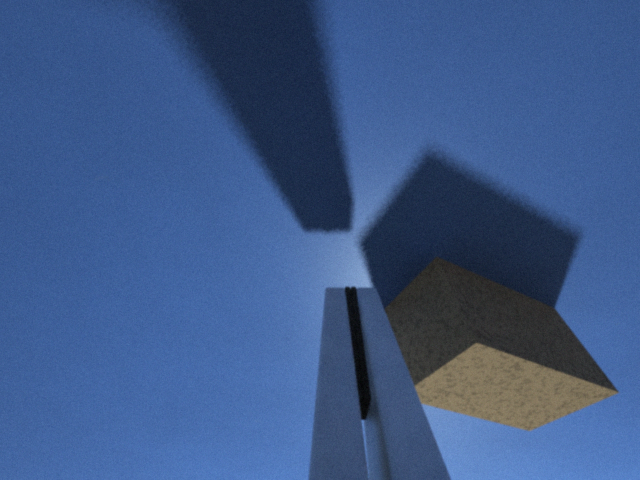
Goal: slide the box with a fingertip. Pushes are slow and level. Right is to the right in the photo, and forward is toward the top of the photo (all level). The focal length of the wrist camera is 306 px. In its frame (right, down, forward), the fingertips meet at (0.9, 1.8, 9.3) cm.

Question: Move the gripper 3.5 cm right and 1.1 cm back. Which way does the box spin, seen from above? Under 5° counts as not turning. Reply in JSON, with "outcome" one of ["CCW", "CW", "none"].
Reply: {"outcome": "CW"}

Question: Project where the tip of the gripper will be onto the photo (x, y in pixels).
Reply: (454, 319)

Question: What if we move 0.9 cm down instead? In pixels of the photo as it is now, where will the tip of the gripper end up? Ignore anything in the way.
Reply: (347, 277)
